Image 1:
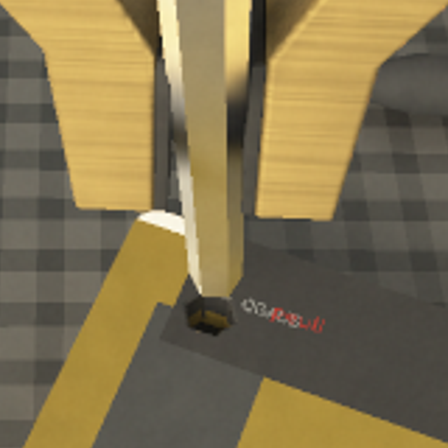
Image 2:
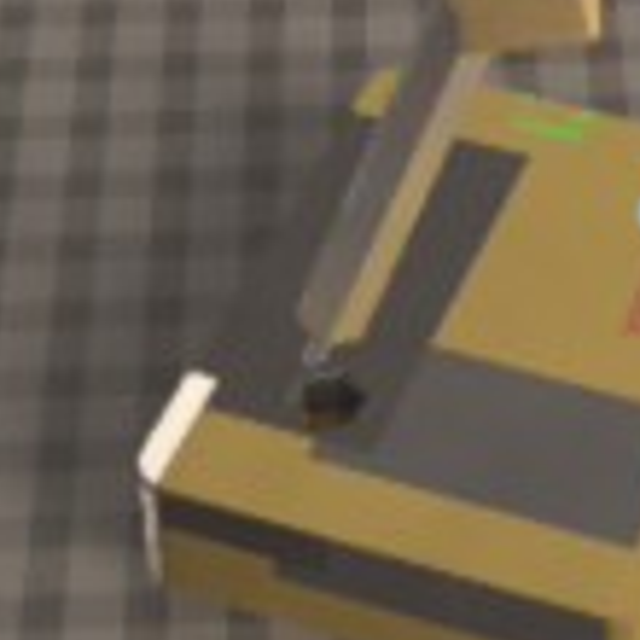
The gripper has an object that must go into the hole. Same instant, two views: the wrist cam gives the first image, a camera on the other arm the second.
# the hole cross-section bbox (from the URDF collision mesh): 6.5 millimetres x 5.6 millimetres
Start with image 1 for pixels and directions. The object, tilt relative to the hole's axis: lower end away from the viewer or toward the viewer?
Away
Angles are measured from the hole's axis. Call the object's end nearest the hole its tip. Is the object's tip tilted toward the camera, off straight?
No.
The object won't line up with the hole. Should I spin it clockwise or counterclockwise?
Spin it 18° clockwise.
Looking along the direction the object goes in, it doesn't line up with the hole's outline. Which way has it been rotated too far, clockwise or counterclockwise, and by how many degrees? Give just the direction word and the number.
counterclockwise 18
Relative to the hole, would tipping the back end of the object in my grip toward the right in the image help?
Yes
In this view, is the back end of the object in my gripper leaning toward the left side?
Yes
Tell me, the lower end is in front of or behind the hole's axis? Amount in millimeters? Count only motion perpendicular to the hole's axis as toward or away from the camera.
In front, 0.7 mm
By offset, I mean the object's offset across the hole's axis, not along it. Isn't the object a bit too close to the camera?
Yes
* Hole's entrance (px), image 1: (209, 312)
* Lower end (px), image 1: (216, 275)
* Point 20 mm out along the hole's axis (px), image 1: (225, 218)
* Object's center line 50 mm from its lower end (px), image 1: (209, 127)
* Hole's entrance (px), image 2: (325, 399)
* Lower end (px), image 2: (329, 318)
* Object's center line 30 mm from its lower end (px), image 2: (438, 79)
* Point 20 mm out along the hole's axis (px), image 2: (317, 221)
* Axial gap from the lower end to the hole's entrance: 9.4 mm
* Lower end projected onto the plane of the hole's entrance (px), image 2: (333, 400)
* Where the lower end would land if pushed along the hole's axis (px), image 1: (209, 316)
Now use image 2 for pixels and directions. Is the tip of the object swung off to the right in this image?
No.
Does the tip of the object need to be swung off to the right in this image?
Yes.
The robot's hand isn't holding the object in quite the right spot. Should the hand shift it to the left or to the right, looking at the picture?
It should shift it to the left.
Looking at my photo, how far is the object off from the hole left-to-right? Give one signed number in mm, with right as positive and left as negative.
+0.7 mm
